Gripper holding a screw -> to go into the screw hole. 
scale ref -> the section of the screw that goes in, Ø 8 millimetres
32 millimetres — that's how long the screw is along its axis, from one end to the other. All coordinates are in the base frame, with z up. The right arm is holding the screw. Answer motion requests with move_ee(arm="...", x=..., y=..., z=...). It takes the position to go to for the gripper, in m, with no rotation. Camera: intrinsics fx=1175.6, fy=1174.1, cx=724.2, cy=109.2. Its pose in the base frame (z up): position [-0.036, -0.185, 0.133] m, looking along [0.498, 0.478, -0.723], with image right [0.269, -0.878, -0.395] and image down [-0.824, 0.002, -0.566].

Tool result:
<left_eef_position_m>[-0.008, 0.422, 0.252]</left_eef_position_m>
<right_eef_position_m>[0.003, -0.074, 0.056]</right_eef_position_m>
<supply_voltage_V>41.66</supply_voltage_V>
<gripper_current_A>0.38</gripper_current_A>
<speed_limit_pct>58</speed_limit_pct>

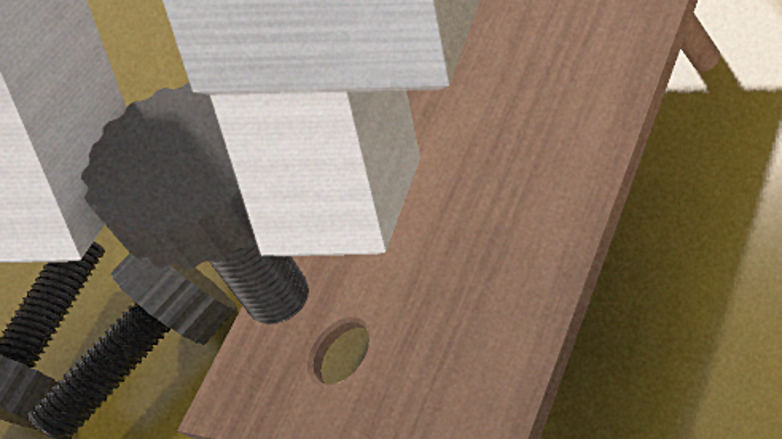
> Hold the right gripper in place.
move_ee(arm="right", x=0.003, y=-0.074, z=0.056)
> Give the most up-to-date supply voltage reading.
41.66 V
